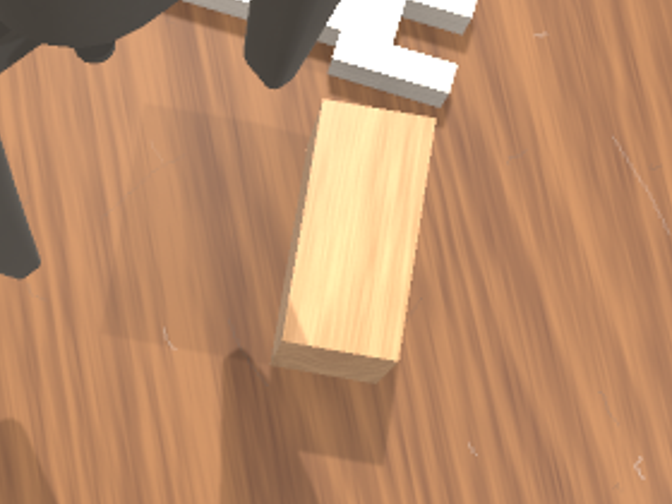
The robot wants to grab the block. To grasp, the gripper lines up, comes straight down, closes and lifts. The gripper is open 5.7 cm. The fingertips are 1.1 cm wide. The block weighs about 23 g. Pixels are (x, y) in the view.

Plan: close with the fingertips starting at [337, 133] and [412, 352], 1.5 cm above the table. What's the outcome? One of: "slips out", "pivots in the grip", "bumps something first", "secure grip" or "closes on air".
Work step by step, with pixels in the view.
Way in: a finger hits the block at [323, 103].
Answer: bumps something first
